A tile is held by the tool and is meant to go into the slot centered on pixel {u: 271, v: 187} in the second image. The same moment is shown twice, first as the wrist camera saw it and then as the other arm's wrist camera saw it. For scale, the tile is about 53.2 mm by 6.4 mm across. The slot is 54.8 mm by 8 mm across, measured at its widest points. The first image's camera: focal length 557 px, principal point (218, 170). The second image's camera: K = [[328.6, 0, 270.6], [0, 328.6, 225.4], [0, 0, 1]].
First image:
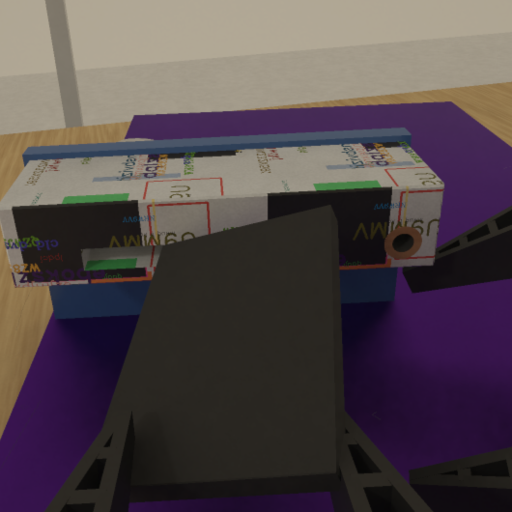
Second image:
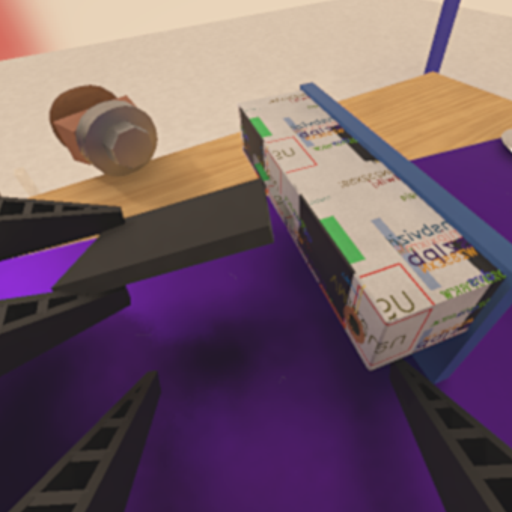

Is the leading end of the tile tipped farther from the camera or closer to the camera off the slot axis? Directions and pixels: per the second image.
closer
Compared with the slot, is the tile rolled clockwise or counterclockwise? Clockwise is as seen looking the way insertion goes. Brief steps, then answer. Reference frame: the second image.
Across its leading end, its midline runs from (264, 196) to (269, 211)
Matched to the slot, that would run from (264, 198) to (268, 209)
So it's rolled about 21° counterclockwise
Answer: counterclockwise
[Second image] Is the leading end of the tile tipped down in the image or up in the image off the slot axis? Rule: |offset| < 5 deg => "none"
none
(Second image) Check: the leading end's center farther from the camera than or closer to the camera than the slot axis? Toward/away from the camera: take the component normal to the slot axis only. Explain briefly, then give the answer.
The second image: leading end at (266, 204), slot at (271, 187)
The first image: leading end at (246, 233), slot at (168, 255)
Let g be the gap along the axis, d the offset away from the second image's camera, and s the offset downward in the second image
s ≈ 6.3 mm
In the second image it looks 3.2 mm out along the axis: 0.97 g + 0.25 d - 0.01 s = 3.2
In the first image it looks 22.2 mm across the axis (right is positive): -0.65 d + 0.76 s = 22.2
Solving: g = 10.3 mm, d = -26.8 mm
Answer: closer
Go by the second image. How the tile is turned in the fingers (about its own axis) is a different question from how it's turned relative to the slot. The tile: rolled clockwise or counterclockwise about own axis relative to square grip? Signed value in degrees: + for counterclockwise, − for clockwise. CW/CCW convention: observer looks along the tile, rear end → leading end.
22
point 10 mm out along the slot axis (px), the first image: (166, 273)
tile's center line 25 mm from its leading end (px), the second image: (205, 222)
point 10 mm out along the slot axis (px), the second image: (250, 192)
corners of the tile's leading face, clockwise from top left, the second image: (261, 177), (265, 189), (274, 242), (268, 225)
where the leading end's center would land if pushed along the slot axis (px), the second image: (291, 197)
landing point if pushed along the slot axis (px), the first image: (243, 216)
